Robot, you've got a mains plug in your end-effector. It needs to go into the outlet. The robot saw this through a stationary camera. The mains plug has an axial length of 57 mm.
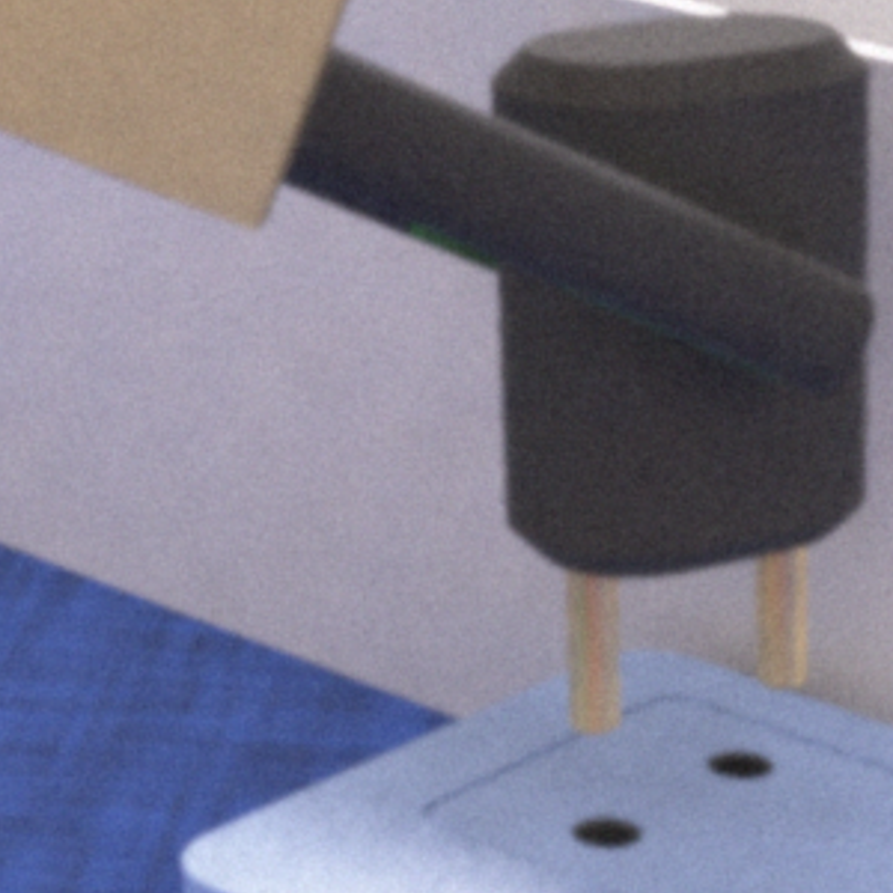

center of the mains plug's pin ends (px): [689, 705]
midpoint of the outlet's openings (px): [675, 798]
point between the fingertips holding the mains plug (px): [727, 302]
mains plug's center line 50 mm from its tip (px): [682, 122]
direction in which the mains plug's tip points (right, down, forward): [0.00, 0.91, 0.42]
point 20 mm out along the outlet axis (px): [686, 583]
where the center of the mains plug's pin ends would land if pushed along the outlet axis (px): [685, 794]
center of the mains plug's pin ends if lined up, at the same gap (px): [679, 709]

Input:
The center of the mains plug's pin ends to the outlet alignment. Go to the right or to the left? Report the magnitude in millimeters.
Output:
left, 1 mm

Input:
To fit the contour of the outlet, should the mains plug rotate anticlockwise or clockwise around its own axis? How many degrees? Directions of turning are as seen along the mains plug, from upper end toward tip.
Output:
anticlockwise, 20°

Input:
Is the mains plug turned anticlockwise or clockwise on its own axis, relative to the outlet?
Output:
clockwise

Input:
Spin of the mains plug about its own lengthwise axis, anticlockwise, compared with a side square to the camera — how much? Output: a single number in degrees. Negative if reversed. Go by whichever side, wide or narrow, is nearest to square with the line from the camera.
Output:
32

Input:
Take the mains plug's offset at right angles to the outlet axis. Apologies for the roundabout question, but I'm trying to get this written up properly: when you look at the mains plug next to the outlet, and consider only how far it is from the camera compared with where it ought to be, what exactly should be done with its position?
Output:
Move it closer to the camera

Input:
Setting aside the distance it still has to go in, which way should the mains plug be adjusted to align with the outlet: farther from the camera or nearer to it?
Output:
Nearer

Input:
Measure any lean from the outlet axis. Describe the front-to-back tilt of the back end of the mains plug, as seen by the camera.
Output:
Leaning away from the camera

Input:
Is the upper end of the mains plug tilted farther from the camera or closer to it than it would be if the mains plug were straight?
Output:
farther
